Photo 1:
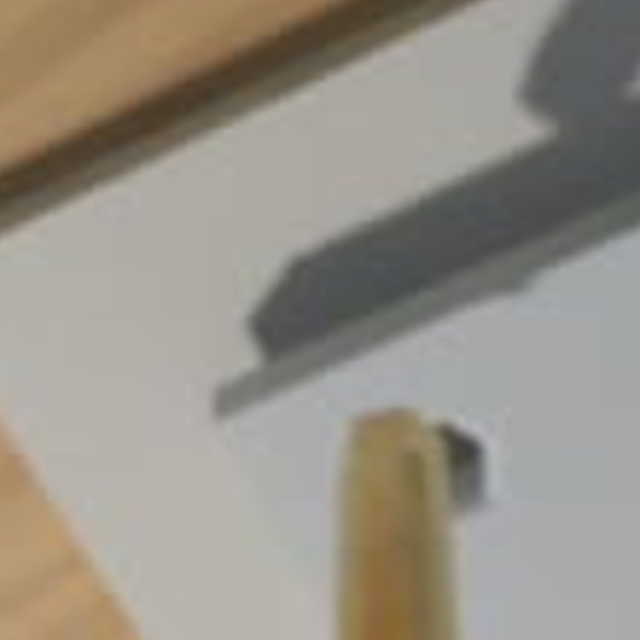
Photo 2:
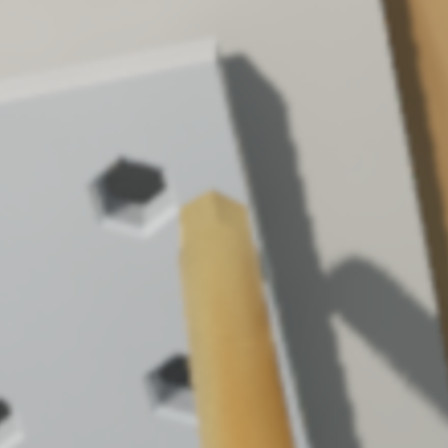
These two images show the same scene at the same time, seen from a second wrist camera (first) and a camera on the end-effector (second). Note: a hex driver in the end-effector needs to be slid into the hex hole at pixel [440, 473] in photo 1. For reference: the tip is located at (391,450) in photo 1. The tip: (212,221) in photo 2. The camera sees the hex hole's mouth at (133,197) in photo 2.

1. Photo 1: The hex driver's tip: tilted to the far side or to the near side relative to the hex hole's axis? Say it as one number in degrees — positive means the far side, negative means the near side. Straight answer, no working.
4.8

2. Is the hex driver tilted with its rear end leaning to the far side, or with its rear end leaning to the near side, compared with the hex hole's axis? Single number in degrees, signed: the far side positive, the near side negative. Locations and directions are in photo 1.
-4.8

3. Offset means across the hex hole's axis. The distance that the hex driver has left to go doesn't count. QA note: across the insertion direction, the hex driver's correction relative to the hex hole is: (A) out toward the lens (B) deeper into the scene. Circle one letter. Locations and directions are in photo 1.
B

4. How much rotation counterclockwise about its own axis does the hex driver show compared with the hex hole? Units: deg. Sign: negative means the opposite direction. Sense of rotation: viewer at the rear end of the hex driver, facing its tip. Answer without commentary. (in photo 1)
-12.0

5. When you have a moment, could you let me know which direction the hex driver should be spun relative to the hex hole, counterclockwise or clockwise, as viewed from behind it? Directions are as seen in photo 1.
Counterclockwise

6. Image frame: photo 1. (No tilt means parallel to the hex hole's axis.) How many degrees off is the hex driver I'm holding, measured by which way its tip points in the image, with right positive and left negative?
1.6°
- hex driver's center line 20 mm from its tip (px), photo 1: (394,554)
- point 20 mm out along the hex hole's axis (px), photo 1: (454,588)
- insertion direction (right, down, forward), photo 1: [0.00, -0.56, 0.83]
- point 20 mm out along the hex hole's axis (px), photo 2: (125,274)
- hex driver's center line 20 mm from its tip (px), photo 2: (224,301)
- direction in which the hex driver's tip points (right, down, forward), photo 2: [-0.09, -0.54, 0.84]
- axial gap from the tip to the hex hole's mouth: 11.9 mm
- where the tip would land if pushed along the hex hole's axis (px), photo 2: (213,178)
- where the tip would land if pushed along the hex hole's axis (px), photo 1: (384,385)
